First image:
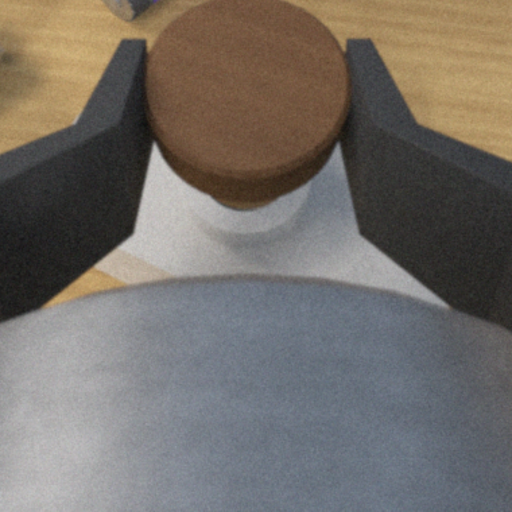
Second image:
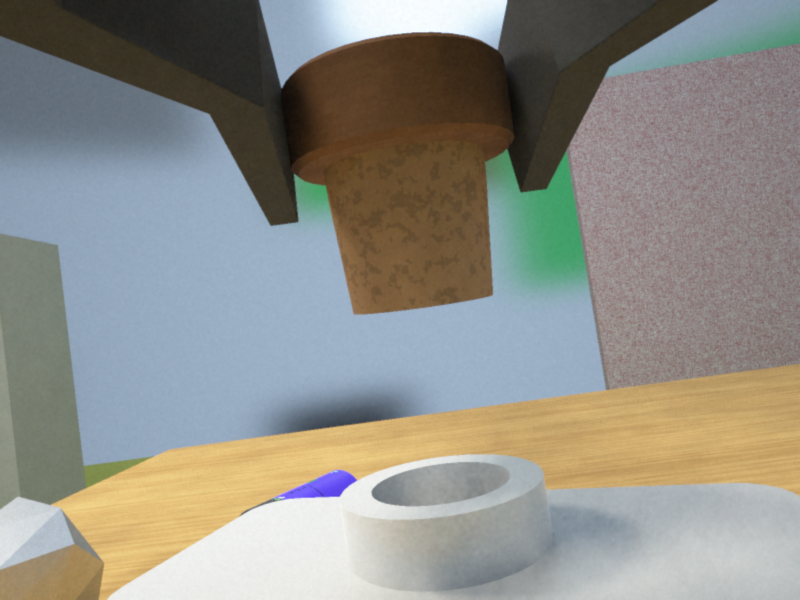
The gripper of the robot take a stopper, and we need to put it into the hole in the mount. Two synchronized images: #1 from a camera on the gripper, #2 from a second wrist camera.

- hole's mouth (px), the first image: [245, 166]
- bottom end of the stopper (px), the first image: [246, 157]
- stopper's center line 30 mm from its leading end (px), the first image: [246, 94]
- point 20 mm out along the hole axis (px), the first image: [245, 132]
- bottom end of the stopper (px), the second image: [422, 304]
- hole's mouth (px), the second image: [440, 481]
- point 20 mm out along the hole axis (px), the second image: [424, 378]
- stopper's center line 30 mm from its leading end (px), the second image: [398, 126]
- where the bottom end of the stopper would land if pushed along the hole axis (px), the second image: [452, 504]
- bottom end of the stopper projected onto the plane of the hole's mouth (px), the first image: [246, 214]
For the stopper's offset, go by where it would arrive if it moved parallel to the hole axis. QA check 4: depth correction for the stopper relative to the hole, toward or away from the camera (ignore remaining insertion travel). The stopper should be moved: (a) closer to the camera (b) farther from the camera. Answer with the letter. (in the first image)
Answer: b
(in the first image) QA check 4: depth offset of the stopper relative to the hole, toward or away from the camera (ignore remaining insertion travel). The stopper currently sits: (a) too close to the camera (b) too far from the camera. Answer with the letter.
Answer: a
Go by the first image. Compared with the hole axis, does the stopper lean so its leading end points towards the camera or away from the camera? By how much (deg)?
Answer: away, 5.0°
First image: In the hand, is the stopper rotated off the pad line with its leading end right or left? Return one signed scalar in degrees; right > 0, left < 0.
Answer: -0.1
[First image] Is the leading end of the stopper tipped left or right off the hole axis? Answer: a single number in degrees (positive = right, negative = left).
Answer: 0.0
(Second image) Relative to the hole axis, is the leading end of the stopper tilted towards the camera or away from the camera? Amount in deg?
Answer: away, 5.0°
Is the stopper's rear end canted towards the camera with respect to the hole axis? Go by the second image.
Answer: yes
